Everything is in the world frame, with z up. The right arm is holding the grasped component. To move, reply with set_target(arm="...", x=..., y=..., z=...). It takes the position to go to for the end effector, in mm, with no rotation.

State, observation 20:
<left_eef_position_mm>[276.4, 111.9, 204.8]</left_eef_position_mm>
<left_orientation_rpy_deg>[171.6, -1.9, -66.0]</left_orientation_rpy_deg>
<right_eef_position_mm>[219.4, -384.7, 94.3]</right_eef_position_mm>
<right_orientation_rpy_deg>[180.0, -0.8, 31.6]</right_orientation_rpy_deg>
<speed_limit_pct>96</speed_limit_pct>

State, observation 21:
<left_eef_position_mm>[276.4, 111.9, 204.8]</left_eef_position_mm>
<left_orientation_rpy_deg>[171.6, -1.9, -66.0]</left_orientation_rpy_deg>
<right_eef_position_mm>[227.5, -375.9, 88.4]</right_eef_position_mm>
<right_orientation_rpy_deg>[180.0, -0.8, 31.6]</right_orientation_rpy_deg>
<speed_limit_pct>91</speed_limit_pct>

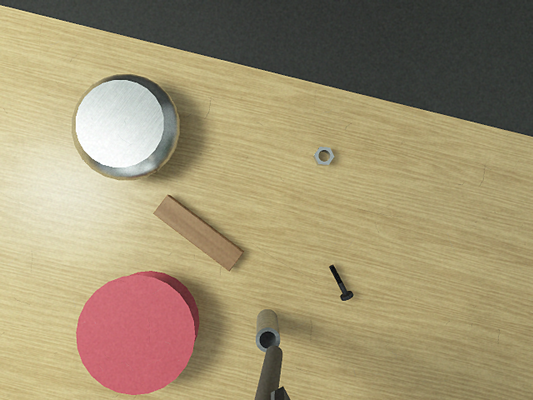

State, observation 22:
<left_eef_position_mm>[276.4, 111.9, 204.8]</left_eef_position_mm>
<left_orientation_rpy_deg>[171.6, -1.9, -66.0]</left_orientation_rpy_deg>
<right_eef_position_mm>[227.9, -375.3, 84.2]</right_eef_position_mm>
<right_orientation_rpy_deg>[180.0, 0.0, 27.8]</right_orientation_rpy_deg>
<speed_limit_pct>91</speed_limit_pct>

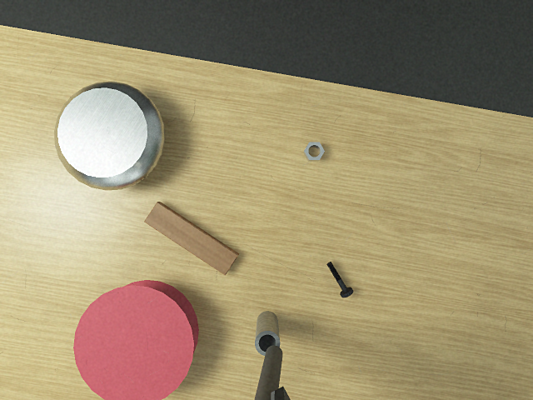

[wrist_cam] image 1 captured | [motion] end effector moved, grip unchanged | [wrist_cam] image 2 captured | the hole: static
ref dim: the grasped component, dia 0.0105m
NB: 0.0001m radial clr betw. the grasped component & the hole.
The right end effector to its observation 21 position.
set_target(arm="right", x=227.5, y=-375.9, z=88.4)
